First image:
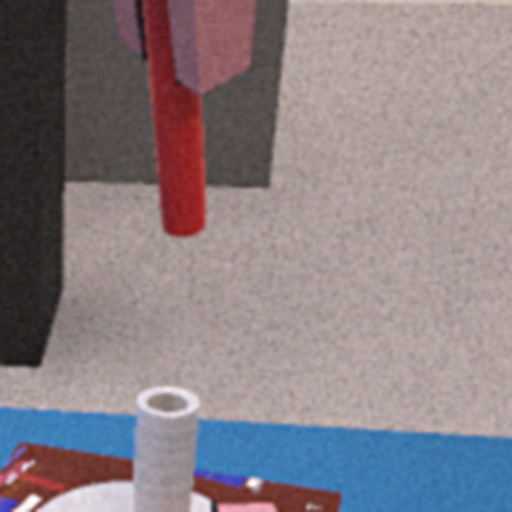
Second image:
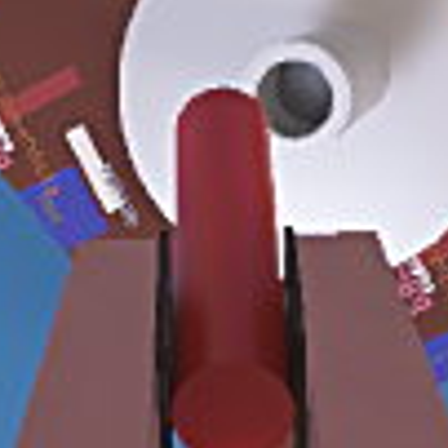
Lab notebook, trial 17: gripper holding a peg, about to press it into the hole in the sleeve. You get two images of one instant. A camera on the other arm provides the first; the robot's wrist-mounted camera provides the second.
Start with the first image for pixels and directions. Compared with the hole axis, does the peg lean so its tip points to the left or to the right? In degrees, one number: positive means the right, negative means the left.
6
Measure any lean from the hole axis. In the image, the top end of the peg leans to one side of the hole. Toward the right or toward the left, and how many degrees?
Toward the left, 6°
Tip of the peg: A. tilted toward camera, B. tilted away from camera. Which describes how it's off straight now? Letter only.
B
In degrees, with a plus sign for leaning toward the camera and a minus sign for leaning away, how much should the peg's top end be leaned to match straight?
-20°
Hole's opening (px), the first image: (168, 401)
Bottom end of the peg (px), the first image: (183, 222)
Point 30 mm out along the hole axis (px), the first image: (175, 286)
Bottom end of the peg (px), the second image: (222, 130)
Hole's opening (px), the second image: (293, 99)
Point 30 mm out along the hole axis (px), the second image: (249, 125)
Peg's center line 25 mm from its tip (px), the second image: (226, 234)
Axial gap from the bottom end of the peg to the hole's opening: 45.1 mm
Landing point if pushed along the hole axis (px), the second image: (293, 89)
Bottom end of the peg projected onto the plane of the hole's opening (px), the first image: (172, 400)
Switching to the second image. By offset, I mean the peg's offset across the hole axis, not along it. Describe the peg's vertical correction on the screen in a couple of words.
Move it down
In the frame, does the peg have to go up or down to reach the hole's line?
It has to go down in the frame.
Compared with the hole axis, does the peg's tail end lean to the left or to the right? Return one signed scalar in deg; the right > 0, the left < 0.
12
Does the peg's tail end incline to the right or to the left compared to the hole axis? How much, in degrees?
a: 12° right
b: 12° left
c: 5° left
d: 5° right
a
